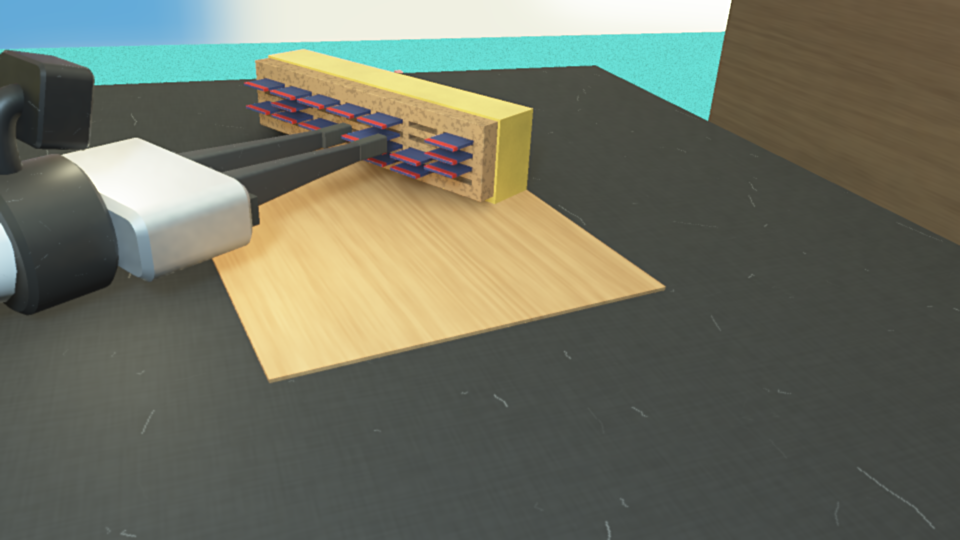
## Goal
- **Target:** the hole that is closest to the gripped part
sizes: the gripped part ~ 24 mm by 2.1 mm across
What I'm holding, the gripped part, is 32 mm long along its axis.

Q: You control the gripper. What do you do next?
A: It's lined up and straight, so slide it straight in.
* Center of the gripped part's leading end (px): (387, 131)
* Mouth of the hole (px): (389, 130)
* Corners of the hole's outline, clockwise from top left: (376, 123), (403, 131), (403, 137), (376, 129)
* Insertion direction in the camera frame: [0.62, -0.34, 0.71]
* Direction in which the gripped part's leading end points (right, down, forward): [0.62, -0.34, 0.71]
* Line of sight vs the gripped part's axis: 47 degrees
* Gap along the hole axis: 2 mm
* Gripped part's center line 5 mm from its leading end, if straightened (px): (382, 132)
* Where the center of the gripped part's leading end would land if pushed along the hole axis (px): (389, 130)
